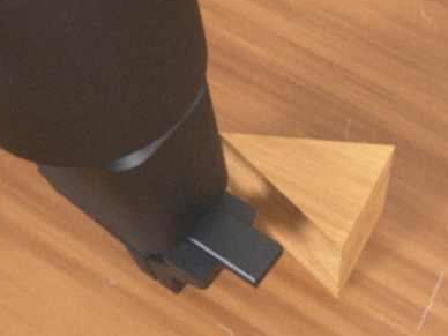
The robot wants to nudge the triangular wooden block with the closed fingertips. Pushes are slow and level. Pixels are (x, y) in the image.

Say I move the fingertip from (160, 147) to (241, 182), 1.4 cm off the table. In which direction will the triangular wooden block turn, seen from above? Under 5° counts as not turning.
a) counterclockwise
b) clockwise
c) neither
c
